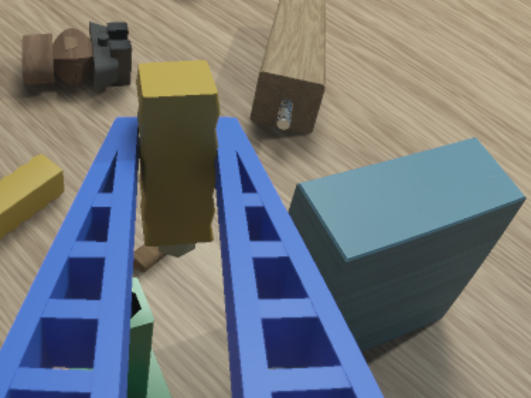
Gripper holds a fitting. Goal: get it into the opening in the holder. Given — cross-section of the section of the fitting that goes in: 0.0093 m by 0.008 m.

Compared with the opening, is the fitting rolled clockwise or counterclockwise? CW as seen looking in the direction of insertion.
clockwise
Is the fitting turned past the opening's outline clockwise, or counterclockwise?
clockwise
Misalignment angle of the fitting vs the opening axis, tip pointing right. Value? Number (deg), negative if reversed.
4
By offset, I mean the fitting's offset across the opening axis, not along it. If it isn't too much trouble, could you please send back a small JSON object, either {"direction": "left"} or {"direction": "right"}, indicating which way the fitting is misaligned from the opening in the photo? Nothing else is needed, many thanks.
{"direction": "right"}
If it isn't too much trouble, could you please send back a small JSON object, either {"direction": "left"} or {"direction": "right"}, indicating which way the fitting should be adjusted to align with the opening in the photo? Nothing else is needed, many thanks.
{"direction": "left"}
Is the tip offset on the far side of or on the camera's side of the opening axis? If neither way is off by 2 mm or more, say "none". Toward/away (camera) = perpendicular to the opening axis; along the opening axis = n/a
far side
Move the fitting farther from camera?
No
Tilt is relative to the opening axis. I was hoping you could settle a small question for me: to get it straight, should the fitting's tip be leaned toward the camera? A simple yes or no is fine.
No
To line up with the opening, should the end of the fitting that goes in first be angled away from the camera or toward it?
away
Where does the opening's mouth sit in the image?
(122, 304)
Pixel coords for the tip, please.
(175, 243)
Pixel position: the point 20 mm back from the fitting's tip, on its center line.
(176, 170)
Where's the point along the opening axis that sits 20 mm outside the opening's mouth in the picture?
(122, 257)
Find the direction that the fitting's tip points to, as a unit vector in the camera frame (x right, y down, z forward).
[0.00, 0.82, 0.57]
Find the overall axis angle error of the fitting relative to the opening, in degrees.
11
